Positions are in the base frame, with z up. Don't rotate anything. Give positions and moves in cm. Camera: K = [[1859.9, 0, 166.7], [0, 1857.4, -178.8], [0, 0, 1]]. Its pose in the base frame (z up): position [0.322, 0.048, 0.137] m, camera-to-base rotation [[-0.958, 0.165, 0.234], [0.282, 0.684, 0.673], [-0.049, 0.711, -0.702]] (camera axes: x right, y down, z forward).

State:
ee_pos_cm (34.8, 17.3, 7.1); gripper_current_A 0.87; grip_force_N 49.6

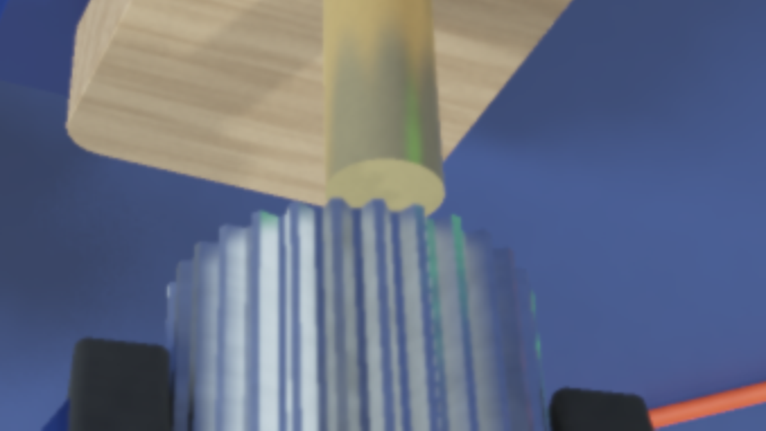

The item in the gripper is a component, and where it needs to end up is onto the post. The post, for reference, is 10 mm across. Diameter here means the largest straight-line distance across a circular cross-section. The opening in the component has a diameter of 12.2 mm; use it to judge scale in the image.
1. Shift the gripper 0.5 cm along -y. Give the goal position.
(34.8, 16.8, 7.1)
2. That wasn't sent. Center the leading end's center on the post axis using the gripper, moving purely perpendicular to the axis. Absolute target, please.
(34.6, 17.9, 7.1)
